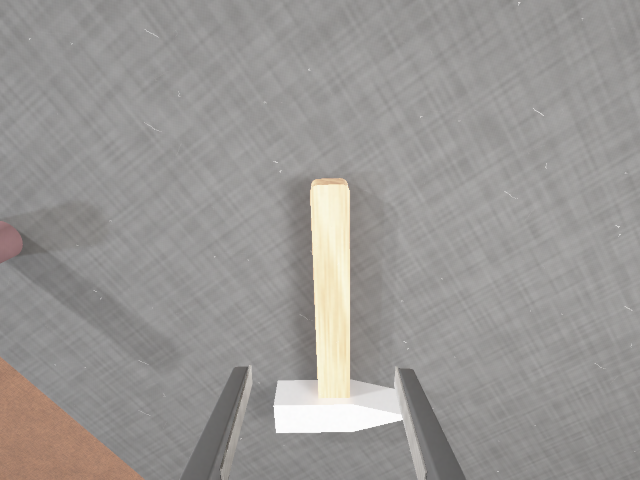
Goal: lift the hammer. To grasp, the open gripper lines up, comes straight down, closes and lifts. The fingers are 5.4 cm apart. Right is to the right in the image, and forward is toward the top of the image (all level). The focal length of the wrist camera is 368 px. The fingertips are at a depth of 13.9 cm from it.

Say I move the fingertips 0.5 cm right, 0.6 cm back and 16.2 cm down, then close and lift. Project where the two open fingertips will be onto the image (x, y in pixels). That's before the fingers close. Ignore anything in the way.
[295, 240] and [363, 241]

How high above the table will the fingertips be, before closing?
1.3 cm

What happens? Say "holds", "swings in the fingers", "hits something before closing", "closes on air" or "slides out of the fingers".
swings in the fingers

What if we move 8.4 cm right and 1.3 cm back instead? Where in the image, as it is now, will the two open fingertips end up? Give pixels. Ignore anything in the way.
[471, 402] and [610, 403]

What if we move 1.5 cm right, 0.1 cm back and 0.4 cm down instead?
[292, 368] and [430, 369]

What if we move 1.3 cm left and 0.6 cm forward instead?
[215, 360] and [360, 361]

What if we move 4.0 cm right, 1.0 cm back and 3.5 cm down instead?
[350, 340] and [464, 342]

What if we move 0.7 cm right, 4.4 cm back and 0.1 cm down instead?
[275, 456] and [403, 458]

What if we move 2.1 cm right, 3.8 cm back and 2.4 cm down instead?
[310, 405] and [424, 406]

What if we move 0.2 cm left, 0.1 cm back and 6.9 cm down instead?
[270, 291] and [368, 292]
